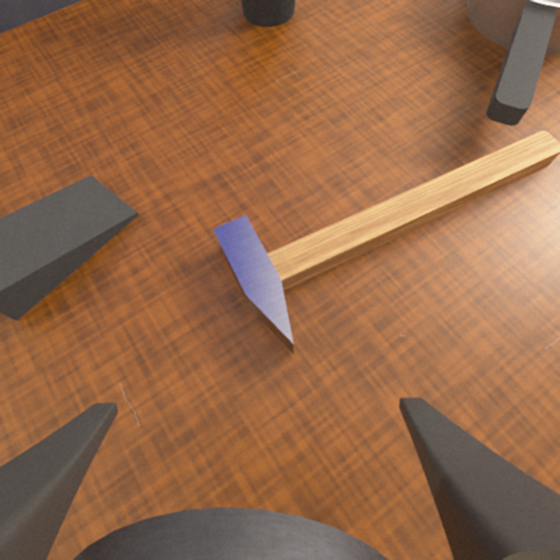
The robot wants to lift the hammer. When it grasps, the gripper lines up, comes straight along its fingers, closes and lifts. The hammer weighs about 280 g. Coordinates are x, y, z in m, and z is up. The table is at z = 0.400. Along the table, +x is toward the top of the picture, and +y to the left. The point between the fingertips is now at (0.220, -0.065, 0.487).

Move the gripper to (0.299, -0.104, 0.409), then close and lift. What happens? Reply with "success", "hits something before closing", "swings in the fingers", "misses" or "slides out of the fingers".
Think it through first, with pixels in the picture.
Open fingertips: (257, 282) and (415, 279)
Their height above the table: 0.009 m
Way in: a finger hits the hammer at (249, 298).
Answer: hits something before closing
